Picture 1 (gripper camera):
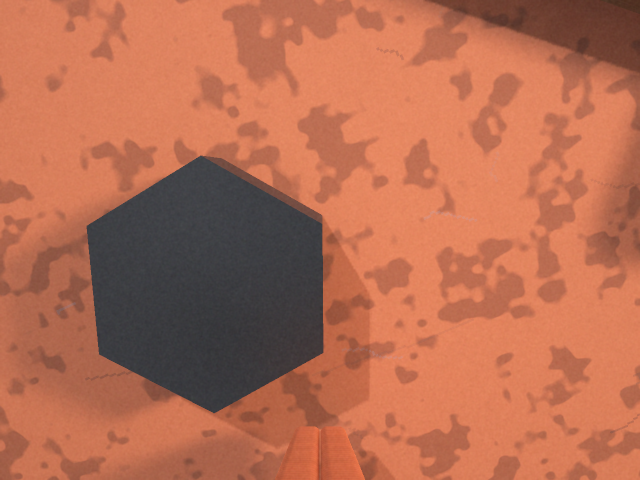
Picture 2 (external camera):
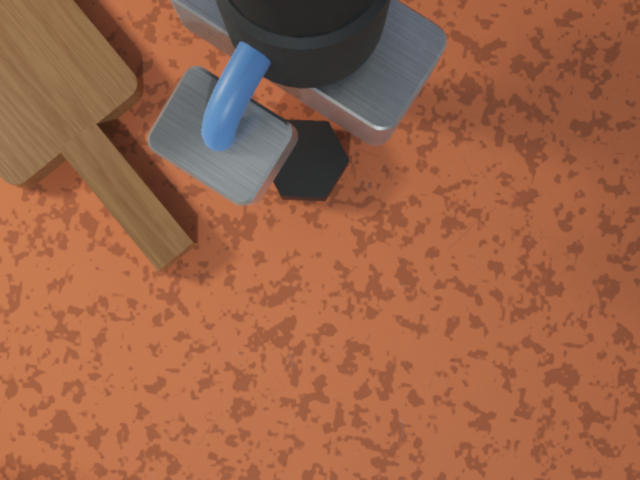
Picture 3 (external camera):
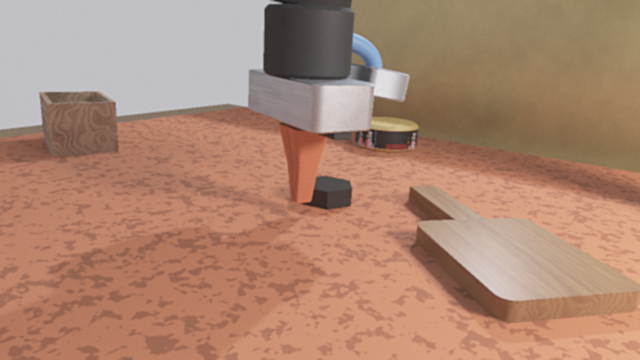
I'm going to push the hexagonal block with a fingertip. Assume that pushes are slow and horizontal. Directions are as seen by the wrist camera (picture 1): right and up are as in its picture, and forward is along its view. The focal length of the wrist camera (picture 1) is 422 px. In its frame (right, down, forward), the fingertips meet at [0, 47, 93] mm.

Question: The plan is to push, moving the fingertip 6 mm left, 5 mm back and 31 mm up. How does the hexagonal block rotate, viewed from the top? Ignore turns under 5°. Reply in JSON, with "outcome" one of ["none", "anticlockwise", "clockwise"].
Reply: {"outcome": "anticlockwise"}

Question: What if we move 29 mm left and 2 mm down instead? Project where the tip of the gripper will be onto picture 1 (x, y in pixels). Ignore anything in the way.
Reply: [189, 462]
